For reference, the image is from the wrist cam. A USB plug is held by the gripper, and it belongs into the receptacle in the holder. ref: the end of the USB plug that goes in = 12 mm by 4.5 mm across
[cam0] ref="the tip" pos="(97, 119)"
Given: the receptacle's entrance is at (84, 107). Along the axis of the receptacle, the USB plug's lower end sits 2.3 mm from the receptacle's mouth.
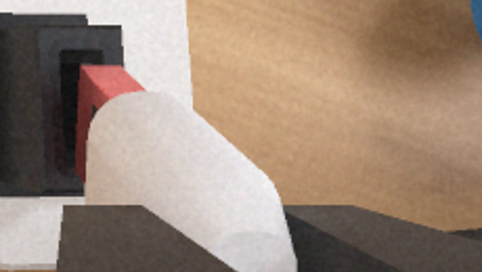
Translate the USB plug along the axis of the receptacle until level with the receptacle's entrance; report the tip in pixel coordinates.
(87, 117)
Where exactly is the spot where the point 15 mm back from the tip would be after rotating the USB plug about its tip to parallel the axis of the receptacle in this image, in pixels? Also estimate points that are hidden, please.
(172, 127)
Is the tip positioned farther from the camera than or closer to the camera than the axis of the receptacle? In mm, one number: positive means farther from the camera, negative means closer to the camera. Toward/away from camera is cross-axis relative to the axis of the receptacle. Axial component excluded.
0.5
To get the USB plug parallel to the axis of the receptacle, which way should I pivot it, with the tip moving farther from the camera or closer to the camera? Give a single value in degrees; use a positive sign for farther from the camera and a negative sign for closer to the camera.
-6
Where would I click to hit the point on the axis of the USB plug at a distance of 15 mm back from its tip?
(151, 182)
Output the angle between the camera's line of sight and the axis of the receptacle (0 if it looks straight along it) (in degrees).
25
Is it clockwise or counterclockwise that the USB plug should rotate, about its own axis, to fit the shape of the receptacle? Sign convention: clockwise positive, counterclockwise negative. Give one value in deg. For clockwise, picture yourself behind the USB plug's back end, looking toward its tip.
1
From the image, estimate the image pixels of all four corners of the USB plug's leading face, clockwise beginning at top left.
(79, 64), (121, 64), (115, 172), (73, 172)
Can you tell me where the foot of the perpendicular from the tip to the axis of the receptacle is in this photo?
(93, 108)
